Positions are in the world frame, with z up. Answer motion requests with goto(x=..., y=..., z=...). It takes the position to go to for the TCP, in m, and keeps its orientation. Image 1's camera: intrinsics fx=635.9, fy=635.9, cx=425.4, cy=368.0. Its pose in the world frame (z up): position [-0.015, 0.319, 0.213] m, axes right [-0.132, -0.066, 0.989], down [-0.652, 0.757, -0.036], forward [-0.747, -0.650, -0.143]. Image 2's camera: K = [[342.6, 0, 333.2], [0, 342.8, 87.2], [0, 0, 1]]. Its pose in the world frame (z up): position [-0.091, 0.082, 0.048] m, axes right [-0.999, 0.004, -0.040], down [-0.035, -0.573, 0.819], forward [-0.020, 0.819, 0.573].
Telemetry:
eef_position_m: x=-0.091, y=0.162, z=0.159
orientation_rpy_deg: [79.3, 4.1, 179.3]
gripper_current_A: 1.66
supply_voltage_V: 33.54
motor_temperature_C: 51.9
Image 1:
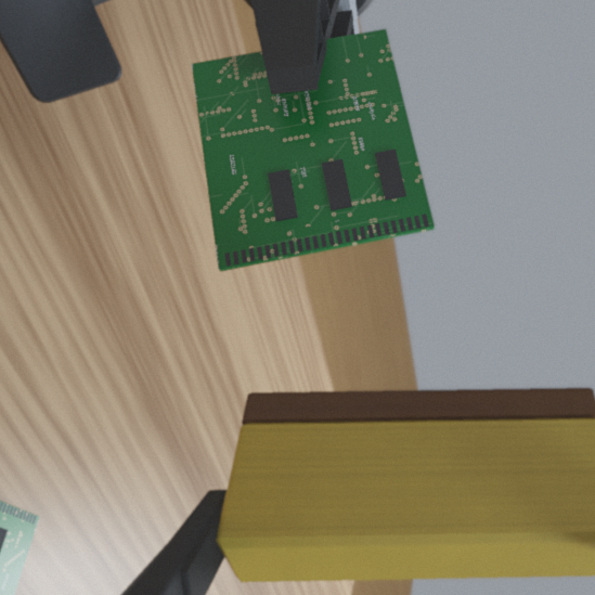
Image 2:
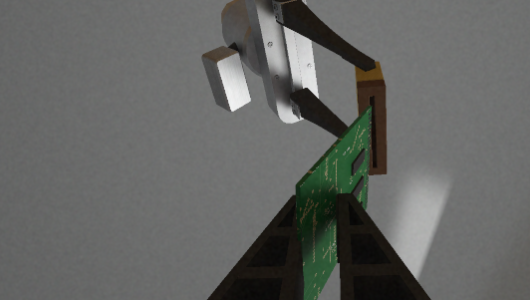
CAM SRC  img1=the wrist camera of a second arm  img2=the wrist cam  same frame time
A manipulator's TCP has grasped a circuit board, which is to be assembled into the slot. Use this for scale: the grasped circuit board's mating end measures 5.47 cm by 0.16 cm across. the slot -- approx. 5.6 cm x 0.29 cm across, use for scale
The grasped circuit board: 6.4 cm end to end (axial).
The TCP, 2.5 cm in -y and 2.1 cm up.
goto(x=-0.091, y=0.137, z=0.180)
